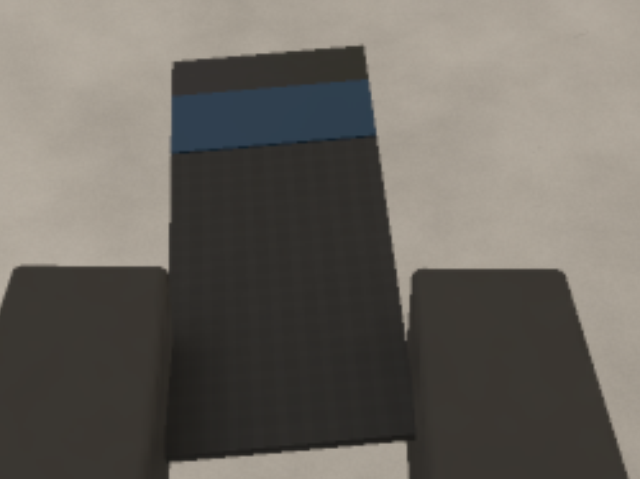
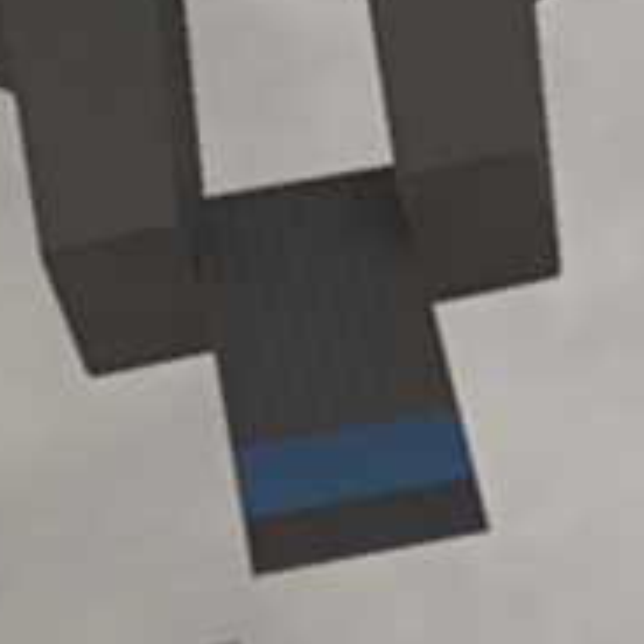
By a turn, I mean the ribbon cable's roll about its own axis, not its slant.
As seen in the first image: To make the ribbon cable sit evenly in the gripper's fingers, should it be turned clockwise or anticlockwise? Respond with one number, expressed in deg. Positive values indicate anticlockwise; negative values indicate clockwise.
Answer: -5
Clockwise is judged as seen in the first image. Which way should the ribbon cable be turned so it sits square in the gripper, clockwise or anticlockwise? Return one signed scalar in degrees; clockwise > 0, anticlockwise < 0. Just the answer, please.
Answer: 5
